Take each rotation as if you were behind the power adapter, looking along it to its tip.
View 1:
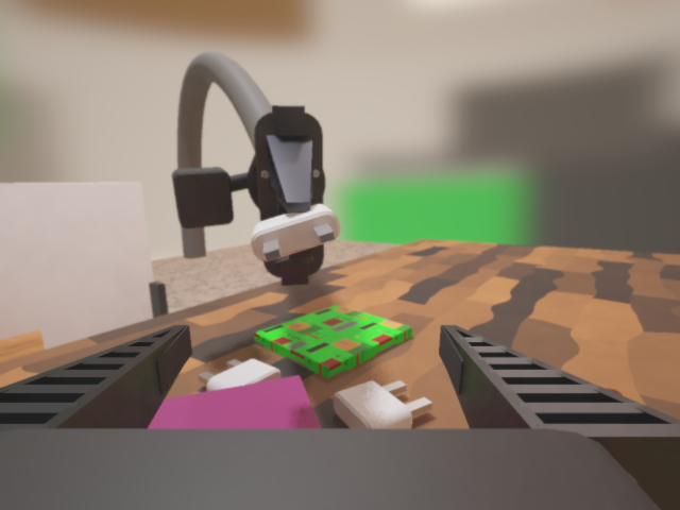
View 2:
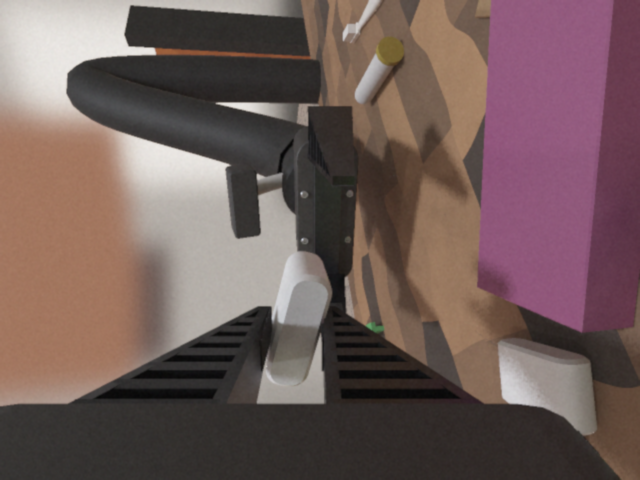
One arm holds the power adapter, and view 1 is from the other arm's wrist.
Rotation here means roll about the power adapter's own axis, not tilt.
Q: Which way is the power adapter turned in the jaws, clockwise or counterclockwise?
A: clockwise
